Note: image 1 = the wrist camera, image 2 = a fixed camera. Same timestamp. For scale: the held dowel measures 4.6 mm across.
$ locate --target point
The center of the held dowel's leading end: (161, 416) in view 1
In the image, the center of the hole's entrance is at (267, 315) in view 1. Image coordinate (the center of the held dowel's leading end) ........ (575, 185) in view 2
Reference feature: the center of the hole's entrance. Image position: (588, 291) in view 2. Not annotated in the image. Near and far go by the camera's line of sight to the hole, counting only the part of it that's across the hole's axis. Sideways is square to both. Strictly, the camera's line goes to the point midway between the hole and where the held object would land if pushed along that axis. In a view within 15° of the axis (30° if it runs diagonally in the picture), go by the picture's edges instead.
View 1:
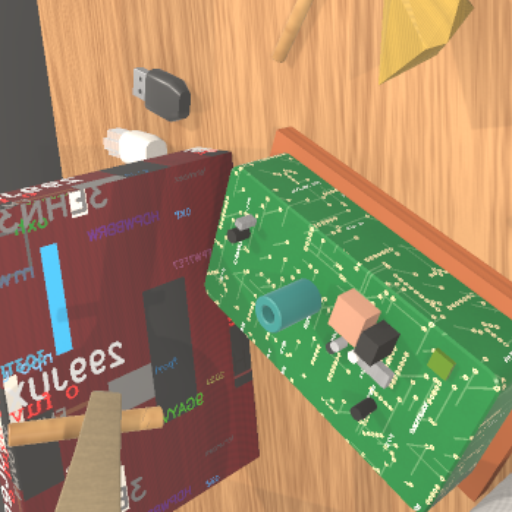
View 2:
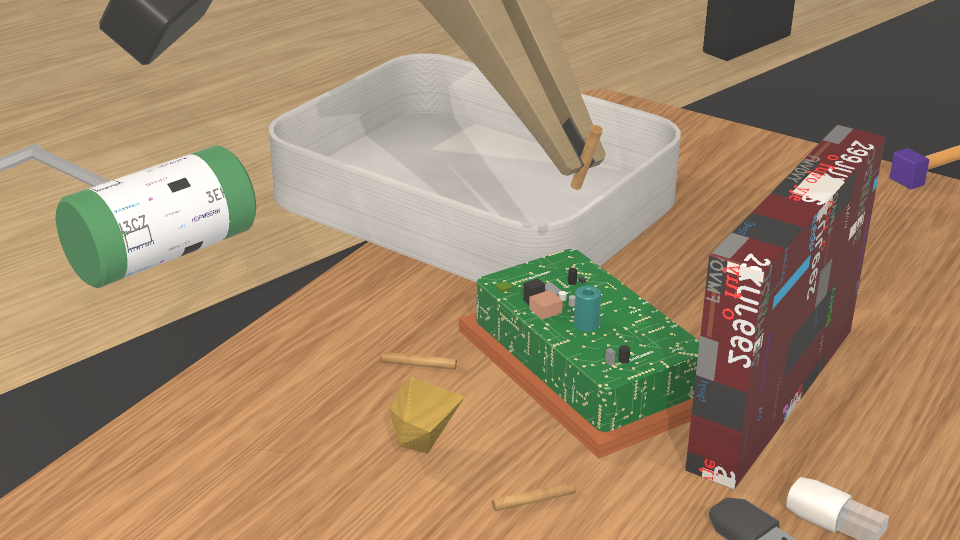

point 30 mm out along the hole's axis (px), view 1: (179, 355)
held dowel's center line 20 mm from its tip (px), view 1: (70, 427)
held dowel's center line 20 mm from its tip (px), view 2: (588, 151)
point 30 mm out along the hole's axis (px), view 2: (592, 228)
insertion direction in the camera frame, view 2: [-0.01, 0.85, 0.52]
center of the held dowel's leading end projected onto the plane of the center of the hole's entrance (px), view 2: (571, 278)
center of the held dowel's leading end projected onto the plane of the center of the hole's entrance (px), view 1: (297, 345)
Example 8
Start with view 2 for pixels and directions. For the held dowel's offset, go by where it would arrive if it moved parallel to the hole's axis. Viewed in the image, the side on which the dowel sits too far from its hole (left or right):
Left
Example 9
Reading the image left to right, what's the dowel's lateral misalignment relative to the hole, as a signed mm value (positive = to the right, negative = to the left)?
-7.5 mm
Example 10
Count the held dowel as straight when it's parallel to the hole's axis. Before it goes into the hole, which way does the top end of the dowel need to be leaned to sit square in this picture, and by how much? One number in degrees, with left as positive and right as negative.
12°
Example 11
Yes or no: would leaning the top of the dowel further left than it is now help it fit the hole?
yes
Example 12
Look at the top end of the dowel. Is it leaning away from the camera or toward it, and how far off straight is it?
Toward the camera, 18 degrees
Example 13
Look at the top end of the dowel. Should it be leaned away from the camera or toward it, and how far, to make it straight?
Away from the camera, 18 degrees
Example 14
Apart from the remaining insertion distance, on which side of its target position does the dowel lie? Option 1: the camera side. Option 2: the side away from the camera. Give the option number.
2
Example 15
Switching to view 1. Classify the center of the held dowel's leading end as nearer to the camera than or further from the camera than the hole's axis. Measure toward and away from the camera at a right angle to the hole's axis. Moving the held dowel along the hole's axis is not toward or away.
nearer
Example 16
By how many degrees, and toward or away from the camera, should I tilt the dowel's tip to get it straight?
11 degrees, away from the camera.
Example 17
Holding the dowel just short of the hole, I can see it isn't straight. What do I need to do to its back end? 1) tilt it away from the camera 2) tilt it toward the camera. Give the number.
2
